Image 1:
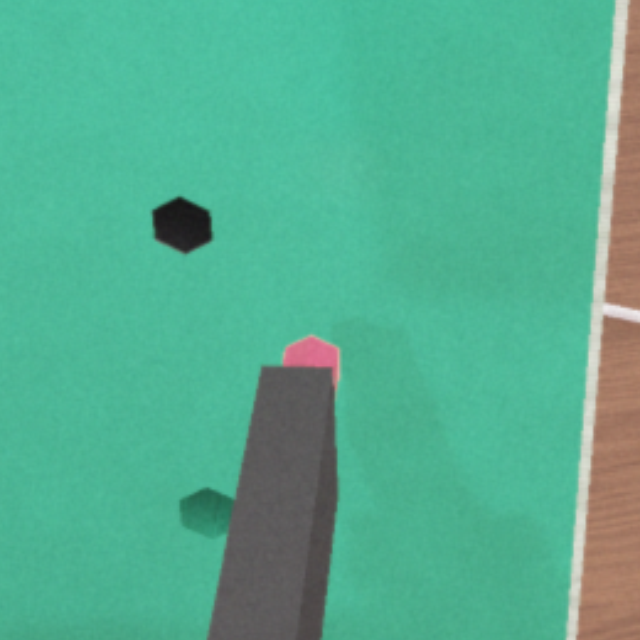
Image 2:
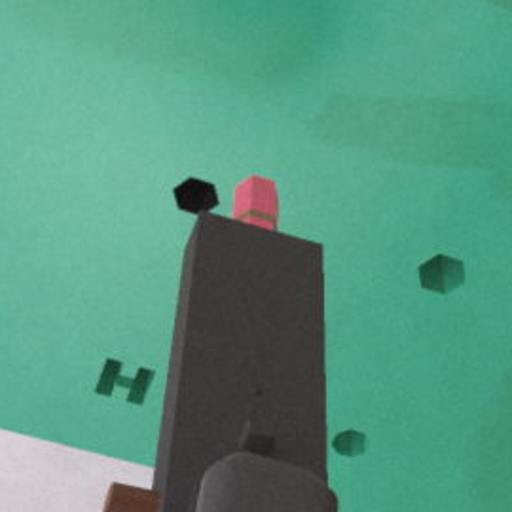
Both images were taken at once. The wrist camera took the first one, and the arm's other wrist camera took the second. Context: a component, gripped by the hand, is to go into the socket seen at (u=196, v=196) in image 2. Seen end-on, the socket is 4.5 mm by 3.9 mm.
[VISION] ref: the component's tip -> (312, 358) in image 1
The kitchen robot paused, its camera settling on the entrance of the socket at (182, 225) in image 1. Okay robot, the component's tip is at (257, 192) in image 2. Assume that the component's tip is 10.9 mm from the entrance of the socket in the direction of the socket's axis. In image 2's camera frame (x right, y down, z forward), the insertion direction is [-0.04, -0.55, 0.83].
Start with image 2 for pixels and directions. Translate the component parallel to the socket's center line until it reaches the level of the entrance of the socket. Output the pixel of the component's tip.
(266, 127)
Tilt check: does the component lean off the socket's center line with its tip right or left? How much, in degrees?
2.6 deg left
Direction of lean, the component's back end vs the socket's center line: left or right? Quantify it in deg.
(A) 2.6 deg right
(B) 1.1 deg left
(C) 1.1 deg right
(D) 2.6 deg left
A
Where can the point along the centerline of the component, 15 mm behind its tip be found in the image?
(250, 307)
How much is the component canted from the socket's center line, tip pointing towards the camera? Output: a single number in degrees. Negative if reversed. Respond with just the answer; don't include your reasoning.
1.2
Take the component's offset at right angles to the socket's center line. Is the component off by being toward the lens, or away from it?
Toward the lens, 9.1 mm.
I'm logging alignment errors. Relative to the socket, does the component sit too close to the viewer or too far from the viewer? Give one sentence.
It sits too close to the viewer.
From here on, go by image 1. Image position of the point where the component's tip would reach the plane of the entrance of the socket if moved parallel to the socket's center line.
(324, 273)
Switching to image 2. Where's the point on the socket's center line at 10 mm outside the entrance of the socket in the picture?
(182, 259)
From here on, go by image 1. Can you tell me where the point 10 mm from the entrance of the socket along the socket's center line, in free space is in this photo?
(159, 300)
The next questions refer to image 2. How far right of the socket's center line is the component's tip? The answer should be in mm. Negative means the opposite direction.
5.3
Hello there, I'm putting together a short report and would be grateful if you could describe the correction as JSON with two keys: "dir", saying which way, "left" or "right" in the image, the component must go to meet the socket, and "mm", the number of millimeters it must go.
{"dir": "left", "mm": 5.3}
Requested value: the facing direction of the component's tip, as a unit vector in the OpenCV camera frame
[-0.08, -0.58, 0.81]
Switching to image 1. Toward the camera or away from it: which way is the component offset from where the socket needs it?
Away
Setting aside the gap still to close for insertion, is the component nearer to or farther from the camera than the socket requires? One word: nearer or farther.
farther
